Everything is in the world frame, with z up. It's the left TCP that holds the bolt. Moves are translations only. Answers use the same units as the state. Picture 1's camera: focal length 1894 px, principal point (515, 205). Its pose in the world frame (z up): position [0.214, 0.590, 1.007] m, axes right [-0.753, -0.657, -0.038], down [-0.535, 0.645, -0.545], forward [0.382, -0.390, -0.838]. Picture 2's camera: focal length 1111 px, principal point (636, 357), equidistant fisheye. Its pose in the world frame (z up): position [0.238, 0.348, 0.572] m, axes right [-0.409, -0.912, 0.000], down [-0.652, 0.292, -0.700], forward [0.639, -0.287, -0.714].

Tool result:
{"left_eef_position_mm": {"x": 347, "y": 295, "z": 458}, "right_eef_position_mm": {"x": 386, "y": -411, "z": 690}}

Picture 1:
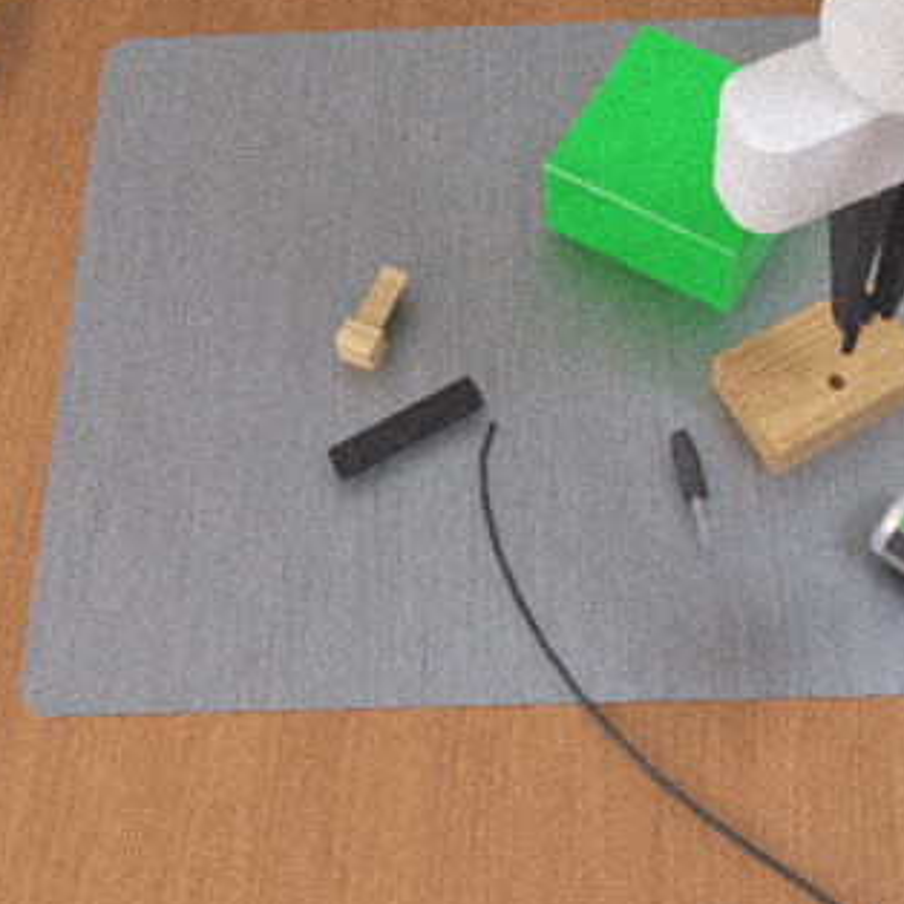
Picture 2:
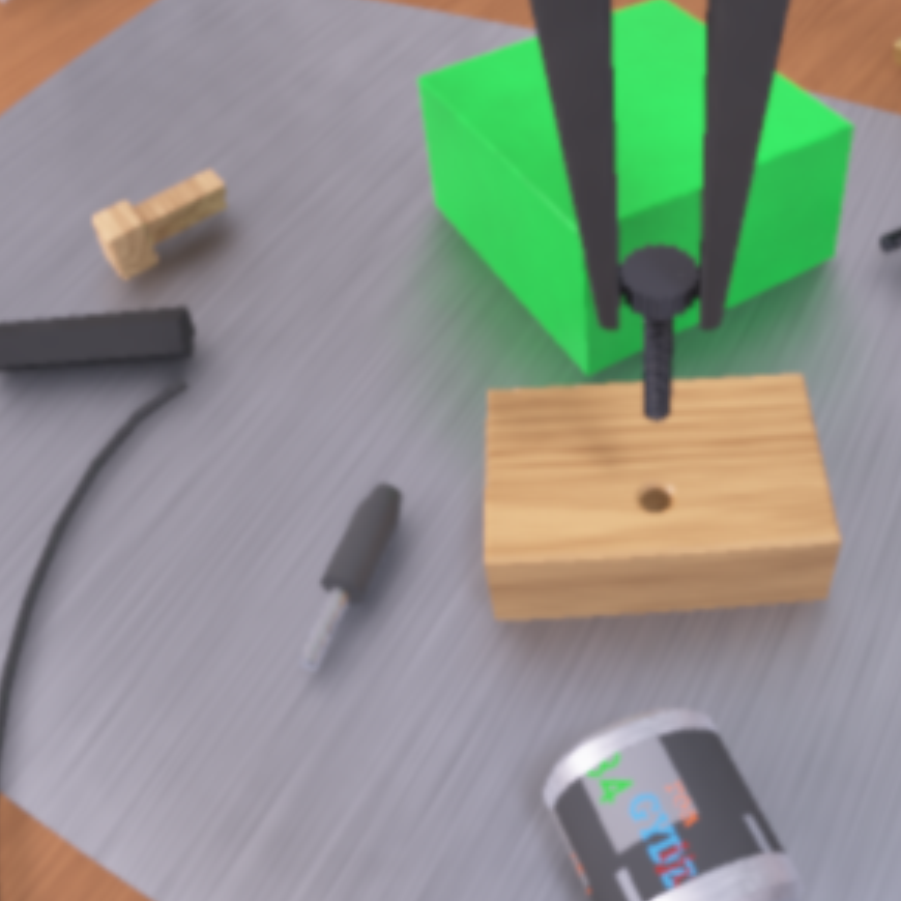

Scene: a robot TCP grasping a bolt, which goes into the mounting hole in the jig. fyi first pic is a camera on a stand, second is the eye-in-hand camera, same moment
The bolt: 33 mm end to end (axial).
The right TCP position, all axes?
{"x": 386, "y": -411, "z": 690}
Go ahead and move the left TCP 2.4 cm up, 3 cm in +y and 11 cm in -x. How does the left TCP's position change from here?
{"x": -110, "y": 30, "z": 24}
